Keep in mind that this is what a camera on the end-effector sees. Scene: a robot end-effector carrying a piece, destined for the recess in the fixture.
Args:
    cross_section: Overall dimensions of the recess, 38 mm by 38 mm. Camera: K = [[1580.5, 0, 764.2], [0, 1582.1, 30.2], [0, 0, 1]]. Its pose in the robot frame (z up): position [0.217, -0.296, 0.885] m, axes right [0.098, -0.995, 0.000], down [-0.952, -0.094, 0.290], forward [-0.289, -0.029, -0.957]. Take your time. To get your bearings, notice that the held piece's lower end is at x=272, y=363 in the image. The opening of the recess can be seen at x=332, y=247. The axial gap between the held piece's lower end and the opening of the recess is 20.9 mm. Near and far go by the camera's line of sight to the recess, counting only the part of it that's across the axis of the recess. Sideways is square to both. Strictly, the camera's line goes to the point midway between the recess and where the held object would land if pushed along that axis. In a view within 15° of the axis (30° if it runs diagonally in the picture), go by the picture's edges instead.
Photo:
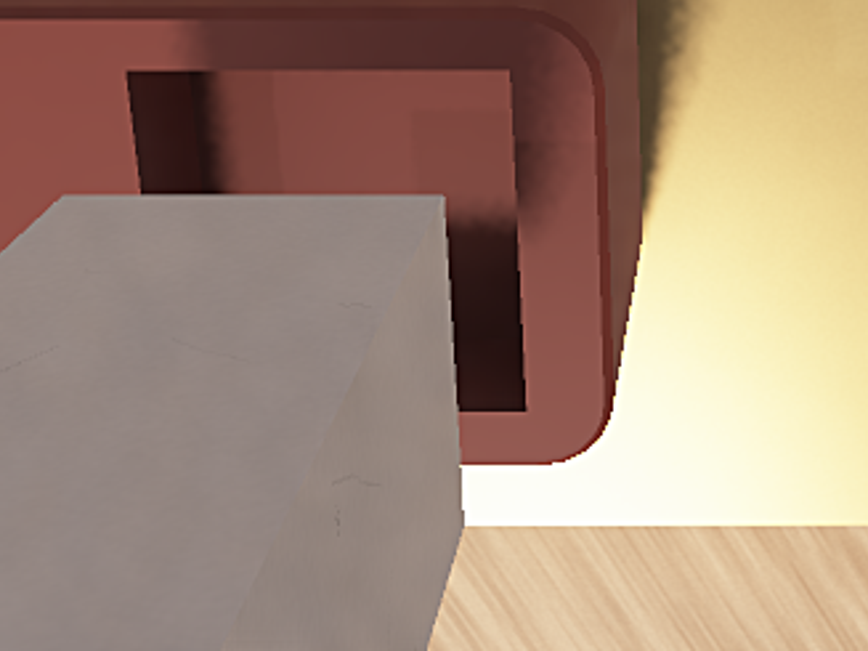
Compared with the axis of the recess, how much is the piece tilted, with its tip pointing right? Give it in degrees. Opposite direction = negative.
0
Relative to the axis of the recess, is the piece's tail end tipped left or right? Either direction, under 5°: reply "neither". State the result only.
neither
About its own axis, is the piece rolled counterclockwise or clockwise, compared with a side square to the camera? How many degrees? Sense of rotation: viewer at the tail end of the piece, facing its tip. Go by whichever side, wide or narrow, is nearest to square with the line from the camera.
counterclockwise, 32°
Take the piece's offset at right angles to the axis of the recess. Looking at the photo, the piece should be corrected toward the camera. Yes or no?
Yes
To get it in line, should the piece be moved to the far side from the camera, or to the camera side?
To the camera side, 2 mm.
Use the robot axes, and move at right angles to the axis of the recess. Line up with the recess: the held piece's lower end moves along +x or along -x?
+x
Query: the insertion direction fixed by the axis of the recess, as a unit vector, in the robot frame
[0.00, 0.00, -1.00]
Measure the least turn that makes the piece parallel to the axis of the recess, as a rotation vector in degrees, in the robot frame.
[0, 0, 0]
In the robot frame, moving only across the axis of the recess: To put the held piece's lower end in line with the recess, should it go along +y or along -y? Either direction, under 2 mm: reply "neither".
neither
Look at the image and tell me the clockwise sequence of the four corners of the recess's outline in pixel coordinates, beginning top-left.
x=125, y=70, x=509, y=70, x=526, y=411, x=167, y=411
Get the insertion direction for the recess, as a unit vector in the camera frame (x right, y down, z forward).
[0.00, -0.29, 0.96]
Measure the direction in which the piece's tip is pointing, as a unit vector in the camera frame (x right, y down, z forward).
[0.00, -0.29, 0.96]
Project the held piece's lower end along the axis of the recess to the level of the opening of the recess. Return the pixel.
x=332, y=263
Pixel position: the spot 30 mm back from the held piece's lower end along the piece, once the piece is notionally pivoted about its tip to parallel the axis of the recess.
x=148, y=568
